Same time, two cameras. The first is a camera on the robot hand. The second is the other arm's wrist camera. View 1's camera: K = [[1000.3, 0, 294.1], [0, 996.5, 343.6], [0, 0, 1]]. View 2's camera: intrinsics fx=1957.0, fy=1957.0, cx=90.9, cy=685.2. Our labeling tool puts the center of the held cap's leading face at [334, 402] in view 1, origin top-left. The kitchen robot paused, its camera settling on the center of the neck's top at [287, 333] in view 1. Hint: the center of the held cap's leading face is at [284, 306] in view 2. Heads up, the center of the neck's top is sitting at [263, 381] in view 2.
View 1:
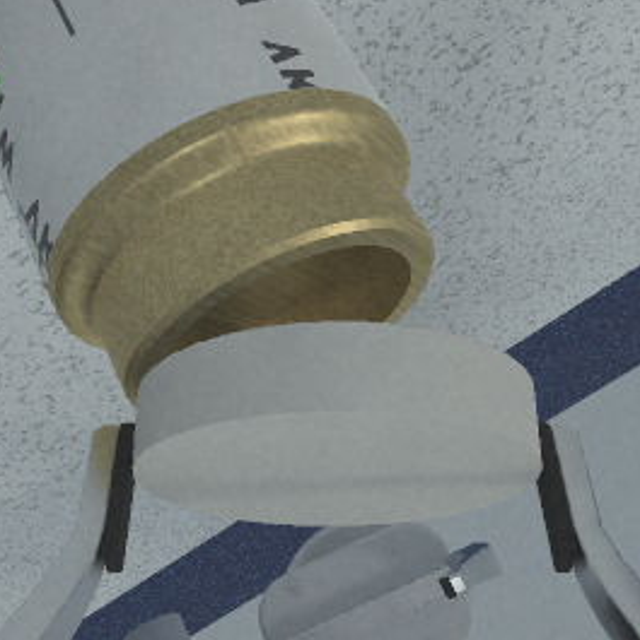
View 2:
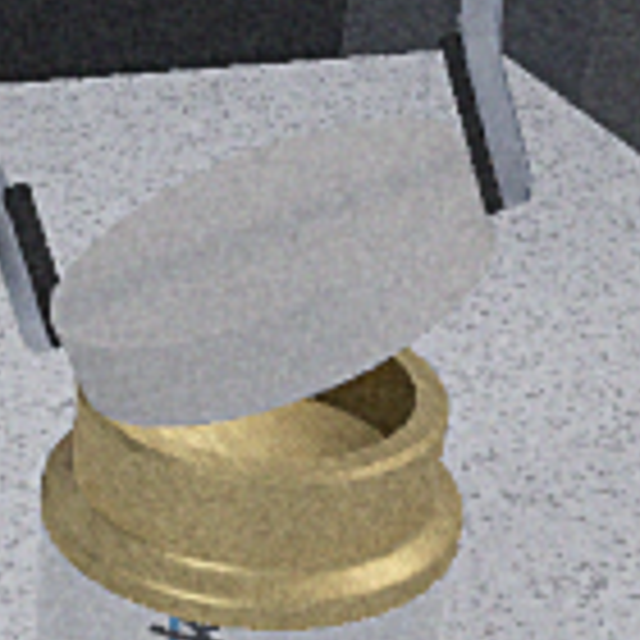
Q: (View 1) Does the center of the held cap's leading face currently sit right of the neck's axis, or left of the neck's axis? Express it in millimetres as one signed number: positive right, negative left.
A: 1.4

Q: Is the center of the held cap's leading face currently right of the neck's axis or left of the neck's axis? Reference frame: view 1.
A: Right
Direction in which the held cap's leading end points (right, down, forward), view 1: [0.00, -0.92, 0.40]
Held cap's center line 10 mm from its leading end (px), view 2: [258, 239]
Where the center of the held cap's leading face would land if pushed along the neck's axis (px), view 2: [275, 389]
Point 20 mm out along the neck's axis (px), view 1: [347, 447]
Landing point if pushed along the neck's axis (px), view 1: [298, 333]
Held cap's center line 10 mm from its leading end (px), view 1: [335, 467]
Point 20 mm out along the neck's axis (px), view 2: [277, 245]

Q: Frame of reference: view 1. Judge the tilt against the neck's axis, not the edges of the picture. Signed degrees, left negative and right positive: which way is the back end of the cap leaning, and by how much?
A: -25°

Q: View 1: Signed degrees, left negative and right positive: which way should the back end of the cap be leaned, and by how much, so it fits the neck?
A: +25°
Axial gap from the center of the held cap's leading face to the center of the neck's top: 12.4 mm

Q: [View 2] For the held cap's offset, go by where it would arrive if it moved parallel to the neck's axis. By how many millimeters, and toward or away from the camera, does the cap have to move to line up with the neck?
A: 2.0 mm away from the camera.

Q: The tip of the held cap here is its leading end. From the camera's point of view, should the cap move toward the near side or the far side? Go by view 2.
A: Toward the far side.
